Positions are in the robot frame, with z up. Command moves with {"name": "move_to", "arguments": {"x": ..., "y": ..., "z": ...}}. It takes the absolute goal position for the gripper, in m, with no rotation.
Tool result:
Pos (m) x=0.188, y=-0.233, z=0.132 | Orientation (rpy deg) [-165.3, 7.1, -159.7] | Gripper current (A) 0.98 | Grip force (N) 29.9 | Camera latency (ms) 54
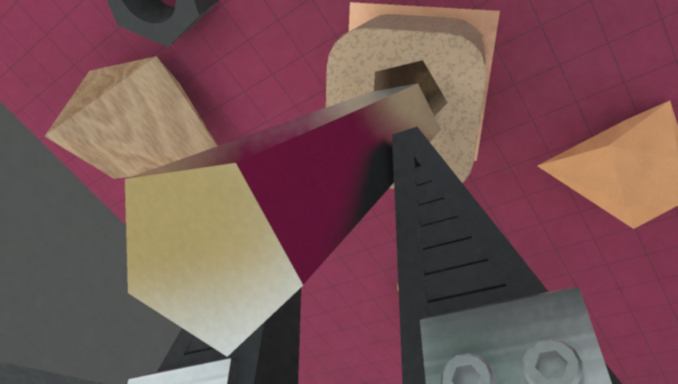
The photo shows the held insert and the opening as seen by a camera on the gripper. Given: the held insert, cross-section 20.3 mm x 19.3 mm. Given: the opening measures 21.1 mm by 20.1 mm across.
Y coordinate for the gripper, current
-0.233 m
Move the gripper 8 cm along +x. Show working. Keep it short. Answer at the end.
Now at x=0.188, y=-0.233, z=0.132
Move by x=0.080, y=0.000, z=0.000
x: 0.188 + 0.080 = 0.268
y: -0.233 + 0.000 = -0.233
z: 0.132 + 0.000 = 0.132
So: {"name": "move_to", "arguments": {"x": 0.268, "y": -0.233, "z": 0.132}}
